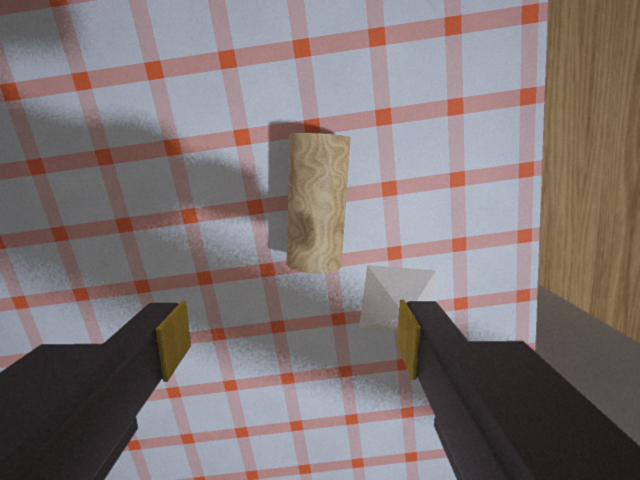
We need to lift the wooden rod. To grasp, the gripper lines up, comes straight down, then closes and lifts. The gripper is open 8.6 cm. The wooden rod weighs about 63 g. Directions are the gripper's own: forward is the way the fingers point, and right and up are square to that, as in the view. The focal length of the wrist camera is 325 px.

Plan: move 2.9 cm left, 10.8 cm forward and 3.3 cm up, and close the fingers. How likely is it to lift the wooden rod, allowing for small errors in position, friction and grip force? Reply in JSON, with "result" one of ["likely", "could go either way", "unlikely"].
{"result": "unlikely"}

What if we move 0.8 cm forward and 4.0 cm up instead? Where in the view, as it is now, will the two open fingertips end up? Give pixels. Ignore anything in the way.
(186, 224) and (398, 223)

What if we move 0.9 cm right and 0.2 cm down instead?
(212, 328) and (420, 326)

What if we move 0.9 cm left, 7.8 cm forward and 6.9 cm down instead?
(228, 357) and (352, 356)
